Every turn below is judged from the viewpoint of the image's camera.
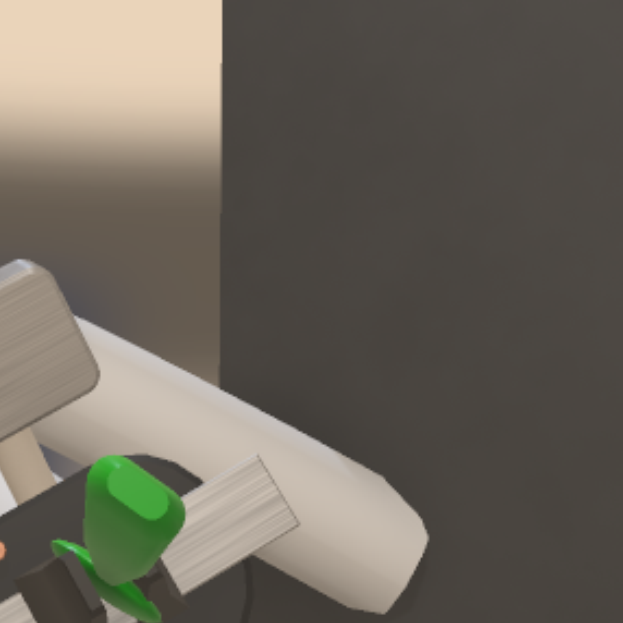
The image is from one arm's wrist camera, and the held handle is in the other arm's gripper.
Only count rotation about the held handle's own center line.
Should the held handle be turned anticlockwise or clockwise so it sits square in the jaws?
clockwise

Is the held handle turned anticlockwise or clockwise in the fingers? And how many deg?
anticlockwise, 24.6 degrees
